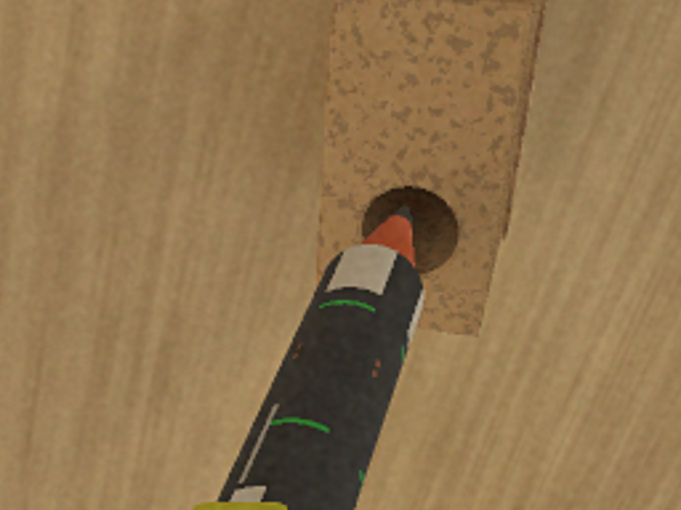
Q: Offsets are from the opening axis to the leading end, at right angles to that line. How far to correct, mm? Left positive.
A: -1.9 mm

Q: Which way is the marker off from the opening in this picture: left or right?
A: left

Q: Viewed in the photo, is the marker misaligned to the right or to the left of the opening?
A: Left

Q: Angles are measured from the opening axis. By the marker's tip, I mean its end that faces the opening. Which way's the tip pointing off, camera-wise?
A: Away from the camera.

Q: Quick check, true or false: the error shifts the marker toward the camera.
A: True

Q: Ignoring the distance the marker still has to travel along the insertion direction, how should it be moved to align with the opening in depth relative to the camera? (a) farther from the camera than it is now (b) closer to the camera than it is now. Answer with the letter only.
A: a

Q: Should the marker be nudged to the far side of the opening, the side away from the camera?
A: Yes
